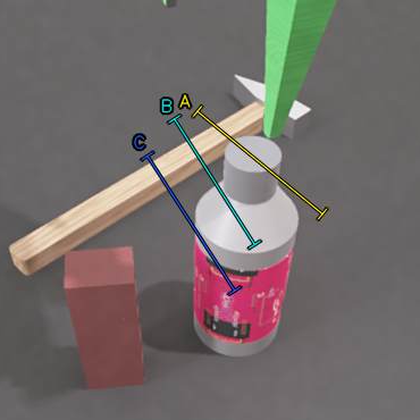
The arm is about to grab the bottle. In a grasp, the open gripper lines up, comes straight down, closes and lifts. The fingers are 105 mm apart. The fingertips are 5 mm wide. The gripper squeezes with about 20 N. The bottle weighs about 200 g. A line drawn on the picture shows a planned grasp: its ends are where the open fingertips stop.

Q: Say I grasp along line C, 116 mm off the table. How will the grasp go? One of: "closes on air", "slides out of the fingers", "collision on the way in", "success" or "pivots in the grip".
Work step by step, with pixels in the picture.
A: Open fingertips: [147, 156] and [234, 290]
Way in: clear.
Between the pads: nothing. They close 19 mm to the side of it.
Answer: closes on air
